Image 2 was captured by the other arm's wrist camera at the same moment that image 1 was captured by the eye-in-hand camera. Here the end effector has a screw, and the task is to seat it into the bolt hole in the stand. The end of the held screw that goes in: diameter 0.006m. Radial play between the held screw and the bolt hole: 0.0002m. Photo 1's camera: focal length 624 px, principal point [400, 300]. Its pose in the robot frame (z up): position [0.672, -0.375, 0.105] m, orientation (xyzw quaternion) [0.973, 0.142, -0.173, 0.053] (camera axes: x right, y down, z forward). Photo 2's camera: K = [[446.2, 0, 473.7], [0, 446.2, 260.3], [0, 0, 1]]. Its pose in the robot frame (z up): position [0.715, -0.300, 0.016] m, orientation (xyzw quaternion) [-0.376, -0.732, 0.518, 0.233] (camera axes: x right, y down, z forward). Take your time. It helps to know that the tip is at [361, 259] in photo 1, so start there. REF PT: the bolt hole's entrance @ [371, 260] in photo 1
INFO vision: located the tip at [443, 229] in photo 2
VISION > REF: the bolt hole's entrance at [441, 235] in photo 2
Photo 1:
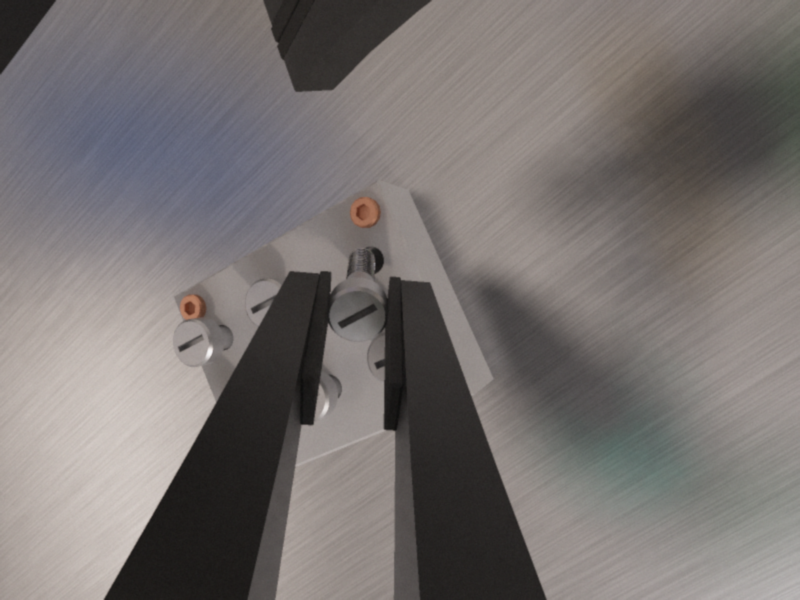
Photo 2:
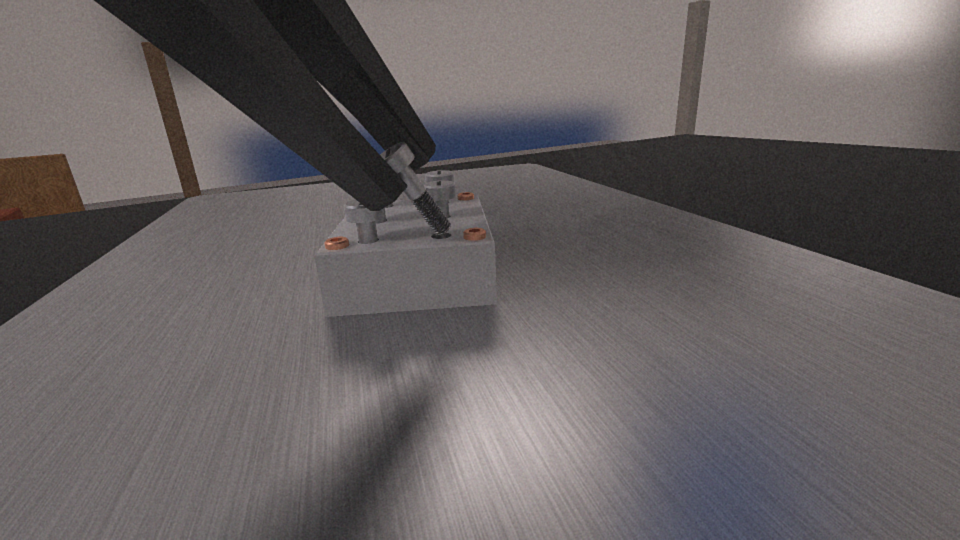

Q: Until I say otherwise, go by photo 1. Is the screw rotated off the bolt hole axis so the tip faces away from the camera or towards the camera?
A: away
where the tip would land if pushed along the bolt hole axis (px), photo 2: [444, 234]
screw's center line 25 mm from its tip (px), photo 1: [358, 307]
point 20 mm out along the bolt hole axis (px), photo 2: [436, 170]

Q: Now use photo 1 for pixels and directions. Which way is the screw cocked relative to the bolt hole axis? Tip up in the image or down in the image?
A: up

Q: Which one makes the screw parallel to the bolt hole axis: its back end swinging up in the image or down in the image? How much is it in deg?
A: up, 21°
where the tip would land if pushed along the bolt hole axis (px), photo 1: [364, 259]
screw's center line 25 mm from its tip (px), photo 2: [395, 163]

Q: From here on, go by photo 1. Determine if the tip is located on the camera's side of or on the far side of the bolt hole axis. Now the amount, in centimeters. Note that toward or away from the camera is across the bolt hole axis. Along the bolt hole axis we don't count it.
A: far side, 0.16 cm

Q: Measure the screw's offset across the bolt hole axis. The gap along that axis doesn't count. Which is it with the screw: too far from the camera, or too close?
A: Too far from the camera, 1.6 mm.

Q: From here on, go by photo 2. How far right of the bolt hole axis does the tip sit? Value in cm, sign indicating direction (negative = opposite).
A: 0.09

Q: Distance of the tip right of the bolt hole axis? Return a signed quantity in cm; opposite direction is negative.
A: 0.09
